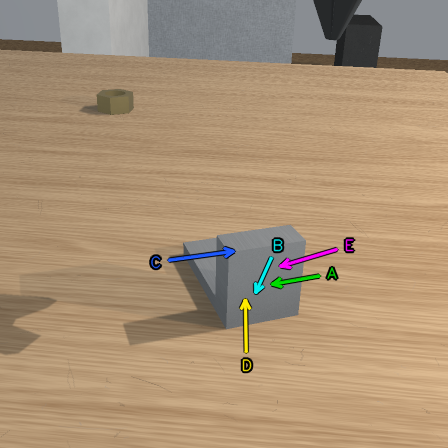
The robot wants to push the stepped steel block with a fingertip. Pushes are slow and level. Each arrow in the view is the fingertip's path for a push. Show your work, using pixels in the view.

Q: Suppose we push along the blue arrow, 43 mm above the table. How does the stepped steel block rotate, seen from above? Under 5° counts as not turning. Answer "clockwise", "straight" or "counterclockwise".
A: Center of mass: [246, 272]
Path: [169, 260] to [233, 251]
Looking along the push, its line passes 17 mm right of the center of mass.
Pushing on the right turns it counterclockwise.
Answer: counterclockwise
